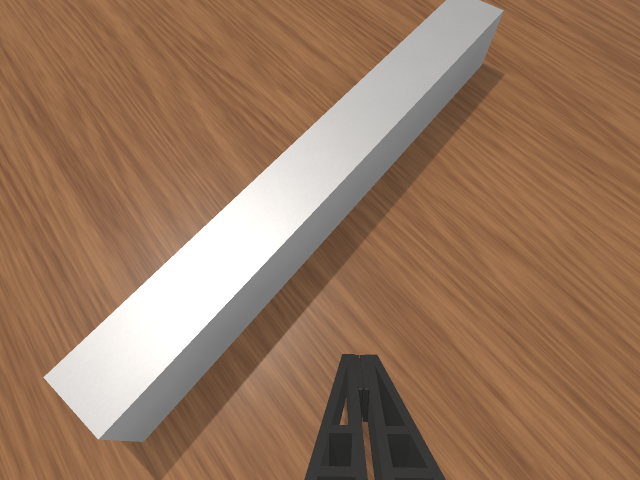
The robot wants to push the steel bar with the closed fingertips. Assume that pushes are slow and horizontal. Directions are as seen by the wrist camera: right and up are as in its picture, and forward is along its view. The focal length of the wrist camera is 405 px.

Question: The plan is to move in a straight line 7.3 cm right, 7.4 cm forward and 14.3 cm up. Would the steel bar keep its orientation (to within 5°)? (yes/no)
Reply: yes
